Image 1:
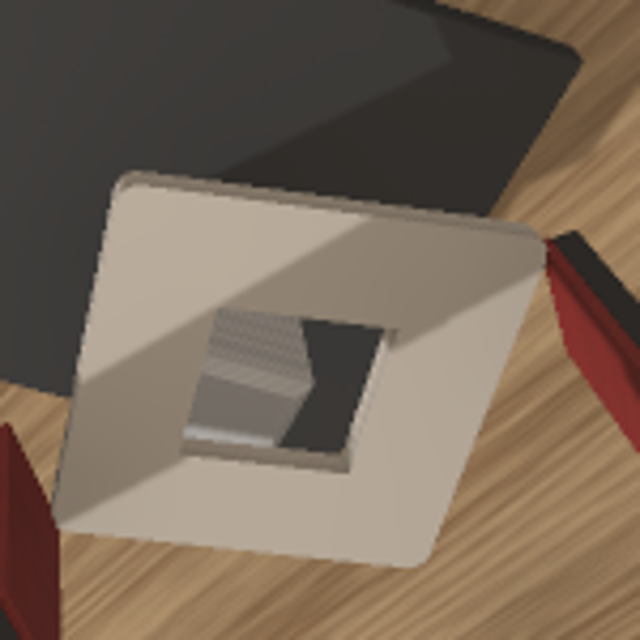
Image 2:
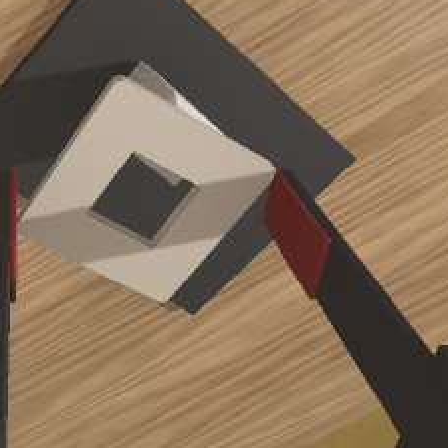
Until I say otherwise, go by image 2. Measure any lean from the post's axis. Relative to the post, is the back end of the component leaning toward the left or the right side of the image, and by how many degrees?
Toward the left side, 4 degrees
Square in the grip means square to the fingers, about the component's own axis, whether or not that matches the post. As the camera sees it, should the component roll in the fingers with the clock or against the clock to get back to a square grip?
against the clock
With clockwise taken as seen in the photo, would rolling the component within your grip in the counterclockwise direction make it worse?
No
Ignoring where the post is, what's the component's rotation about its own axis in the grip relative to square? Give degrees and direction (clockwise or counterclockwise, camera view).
31° clockwise
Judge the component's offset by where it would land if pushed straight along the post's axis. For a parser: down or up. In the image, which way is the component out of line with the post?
down
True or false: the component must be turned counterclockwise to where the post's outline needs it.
False
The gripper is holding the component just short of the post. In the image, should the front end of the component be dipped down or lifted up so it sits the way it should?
down
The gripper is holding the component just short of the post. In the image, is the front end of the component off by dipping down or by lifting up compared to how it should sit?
up
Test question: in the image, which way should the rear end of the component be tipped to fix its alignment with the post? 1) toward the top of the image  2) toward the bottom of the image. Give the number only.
1
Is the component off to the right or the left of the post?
It's off to the left.
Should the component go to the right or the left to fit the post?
It should go to the right.
